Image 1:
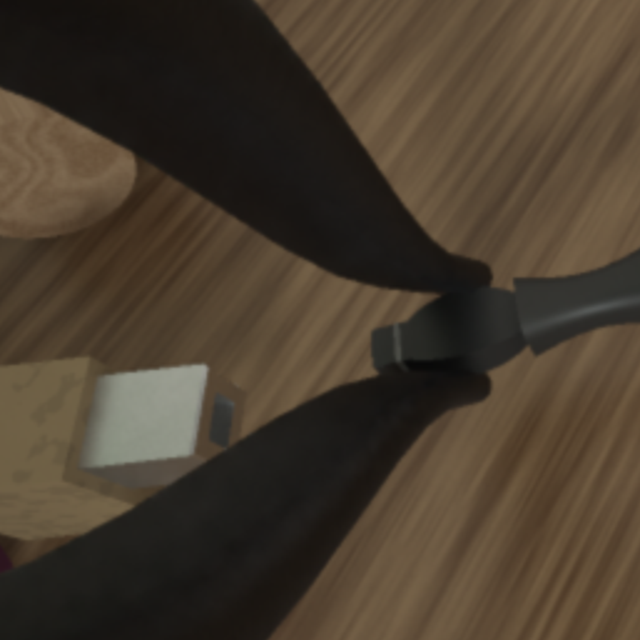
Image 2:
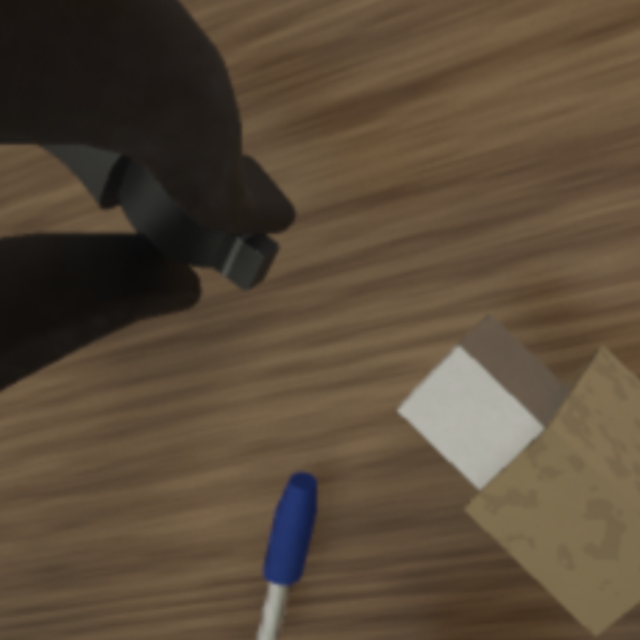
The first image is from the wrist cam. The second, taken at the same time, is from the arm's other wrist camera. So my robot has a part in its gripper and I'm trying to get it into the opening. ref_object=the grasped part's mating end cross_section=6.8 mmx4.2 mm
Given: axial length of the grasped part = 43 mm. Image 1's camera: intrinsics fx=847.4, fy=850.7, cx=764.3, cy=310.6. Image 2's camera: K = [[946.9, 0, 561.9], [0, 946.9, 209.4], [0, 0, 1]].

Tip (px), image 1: (376, 355)
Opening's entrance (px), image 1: (221, 420)
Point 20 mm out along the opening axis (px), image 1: (355, 405)
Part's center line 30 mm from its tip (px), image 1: (574, 305)
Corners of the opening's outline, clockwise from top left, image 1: (215, 391), (234, 402), (227, 450), (208, 440)
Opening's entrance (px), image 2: (443, 359)
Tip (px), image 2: (264, 269)
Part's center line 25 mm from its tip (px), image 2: (119, 162)
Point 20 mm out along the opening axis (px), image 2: (340, 260)
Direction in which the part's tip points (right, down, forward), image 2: [0.81, 0.58, -0.08]
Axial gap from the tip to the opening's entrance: 25.8 mm
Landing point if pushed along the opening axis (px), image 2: (401, 402)
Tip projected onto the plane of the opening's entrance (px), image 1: (198, 375)

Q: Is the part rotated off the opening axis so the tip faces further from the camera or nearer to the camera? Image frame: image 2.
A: Nearer

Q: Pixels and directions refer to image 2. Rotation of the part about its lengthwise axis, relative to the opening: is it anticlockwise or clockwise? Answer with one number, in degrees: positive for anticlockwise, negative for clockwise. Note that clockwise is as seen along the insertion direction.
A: -5

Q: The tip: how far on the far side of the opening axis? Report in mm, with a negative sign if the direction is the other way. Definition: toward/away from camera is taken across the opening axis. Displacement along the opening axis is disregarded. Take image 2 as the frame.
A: -3.2

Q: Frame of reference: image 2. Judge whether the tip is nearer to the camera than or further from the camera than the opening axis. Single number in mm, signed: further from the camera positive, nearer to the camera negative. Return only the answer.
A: -3.2

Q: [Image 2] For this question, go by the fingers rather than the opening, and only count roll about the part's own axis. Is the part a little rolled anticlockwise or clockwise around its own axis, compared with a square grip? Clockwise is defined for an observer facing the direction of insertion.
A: Clockwise

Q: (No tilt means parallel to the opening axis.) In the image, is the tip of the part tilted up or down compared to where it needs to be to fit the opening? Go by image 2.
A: up

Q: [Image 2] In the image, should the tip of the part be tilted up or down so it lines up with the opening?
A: down
